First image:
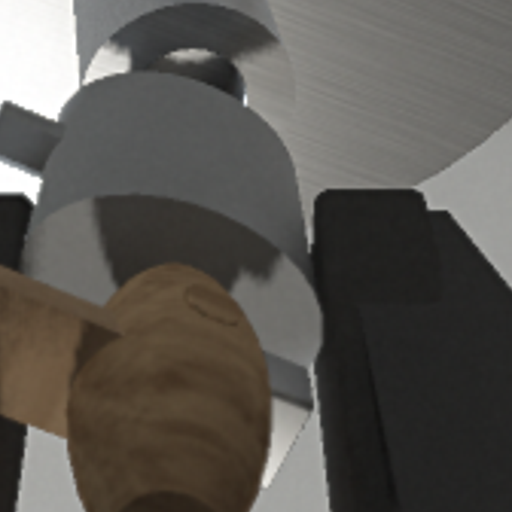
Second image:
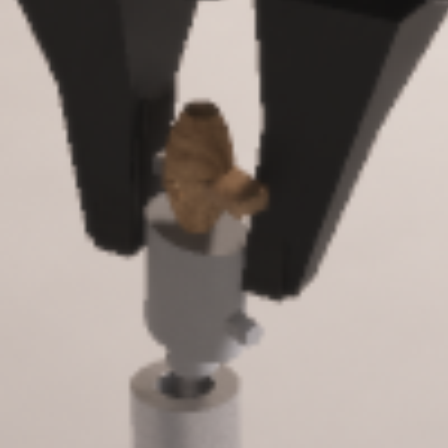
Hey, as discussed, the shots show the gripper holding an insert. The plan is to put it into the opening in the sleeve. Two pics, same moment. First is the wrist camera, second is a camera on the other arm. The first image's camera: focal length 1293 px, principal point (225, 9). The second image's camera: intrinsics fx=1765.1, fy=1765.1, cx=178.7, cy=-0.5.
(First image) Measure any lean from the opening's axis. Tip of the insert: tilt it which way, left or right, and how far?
5° to the left
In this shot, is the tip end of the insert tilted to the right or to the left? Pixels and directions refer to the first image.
It's tilted to the right.
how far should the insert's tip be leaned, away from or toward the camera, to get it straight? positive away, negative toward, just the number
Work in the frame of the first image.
-10°
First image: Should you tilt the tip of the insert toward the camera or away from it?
toward
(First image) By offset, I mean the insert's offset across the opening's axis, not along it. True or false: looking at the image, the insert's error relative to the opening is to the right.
False
